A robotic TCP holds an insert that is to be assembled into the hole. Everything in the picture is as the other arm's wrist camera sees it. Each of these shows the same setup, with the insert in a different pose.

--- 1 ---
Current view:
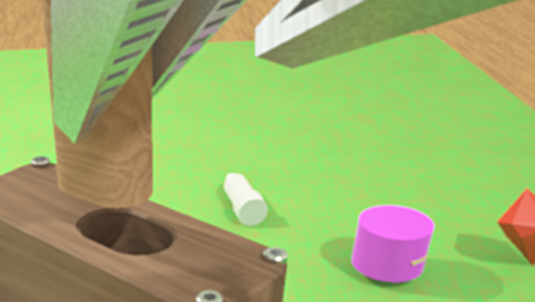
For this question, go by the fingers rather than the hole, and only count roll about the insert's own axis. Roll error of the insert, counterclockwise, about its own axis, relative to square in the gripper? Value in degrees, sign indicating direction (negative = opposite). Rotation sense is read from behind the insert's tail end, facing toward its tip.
0.0
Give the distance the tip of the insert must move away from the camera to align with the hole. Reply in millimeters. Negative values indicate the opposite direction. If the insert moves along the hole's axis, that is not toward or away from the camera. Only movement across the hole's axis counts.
-5.6
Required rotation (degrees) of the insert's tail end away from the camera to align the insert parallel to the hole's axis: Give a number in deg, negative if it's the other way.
0.0
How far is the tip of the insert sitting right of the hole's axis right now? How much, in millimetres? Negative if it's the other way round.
-5.9
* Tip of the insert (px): (104, 187)
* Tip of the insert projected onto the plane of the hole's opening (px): (106, 222)

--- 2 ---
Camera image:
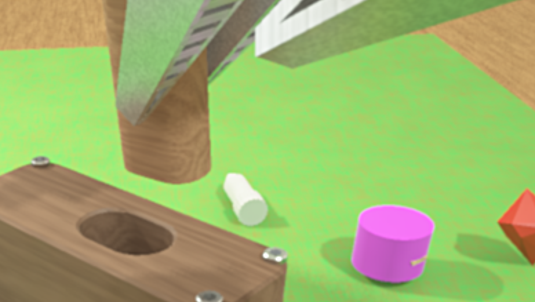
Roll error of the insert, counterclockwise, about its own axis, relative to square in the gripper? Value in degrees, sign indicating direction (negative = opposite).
-0.1
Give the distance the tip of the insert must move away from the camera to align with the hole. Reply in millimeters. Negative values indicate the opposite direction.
-29.8
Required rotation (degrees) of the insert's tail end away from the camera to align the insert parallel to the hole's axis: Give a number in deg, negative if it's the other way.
4.6
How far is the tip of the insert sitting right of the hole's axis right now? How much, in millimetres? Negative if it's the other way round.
13.3
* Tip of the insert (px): (166, 164)
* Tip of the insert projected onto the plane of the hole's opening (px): (166, 186)

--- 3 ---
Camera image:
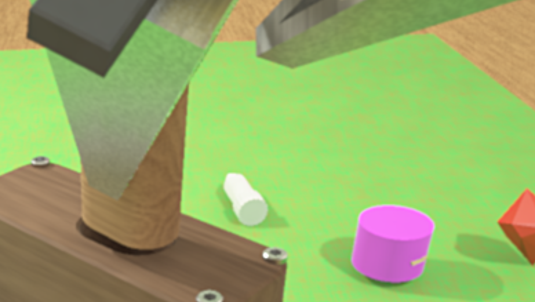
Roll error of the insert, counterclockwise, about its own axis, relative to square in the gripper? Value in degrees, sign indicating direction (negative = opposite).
-15.4
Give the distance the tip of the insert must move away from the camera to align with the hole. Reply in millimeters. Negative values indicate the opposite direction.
7.1
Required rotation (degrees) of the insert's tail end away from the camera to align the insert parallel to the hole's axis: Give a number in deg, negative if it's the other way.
4.8
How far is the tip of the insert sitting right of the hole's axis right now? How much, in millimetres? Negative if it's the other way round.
1.4
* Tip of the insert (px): (130, 221)
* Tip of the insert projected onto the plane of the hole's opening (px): (130, 241)

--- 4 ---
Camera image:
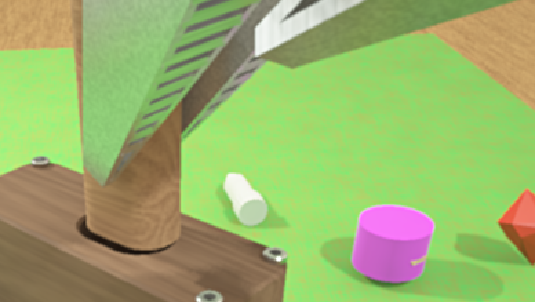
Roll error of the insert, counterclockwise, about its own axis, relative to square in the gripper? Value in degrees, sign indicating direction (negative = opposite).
0.0
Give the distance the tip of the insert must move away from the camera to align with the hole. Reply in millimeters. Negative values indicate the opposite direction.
-0.3
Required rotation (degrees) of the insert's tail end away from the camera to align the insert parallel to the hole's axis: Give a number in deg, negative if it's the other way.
0.0
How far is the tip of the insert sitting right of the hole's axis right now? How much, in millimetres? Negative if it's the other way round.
2.2
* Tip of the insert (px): (133, 227)
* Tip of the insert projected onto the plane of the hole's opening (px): (133, 229)

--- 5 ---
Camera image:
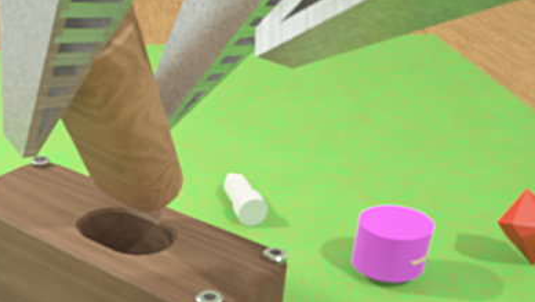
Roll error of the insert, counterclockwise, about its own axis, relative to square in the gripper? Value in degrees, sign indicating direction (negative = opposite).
10.5
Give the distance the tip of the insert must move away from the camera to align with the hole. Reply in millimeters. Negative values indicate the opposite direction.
-9.9
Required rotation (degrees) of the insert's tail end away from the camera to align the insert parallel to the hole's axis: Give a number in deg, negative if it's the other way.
32.2
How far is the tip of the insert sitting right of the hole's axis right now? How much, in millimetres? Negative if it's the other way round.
3.6
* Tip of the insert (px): (135, 174)
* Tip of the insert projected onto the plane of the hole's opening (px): (136, 214)

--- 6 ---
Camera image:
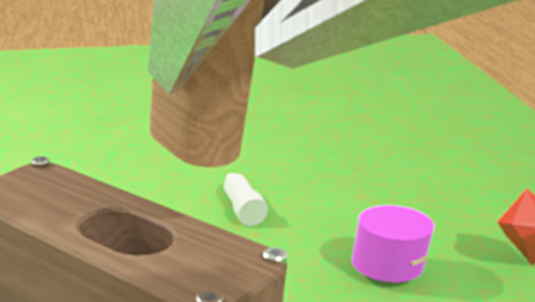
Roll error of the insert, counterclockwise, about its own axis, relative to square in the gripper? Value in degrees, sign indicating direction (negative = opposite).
-14.8
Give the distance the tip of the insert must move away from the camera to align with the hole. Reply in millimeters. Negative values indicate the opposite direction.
-7.2
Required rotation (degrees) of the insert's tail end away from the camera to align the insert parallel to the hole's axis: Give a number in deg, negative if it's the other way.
6.9
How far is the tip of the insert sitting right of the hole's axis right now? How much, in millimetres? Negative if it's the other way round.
20.5
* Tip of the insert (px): (194, 140)
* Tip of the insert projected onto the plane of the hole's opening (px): (191, 218)
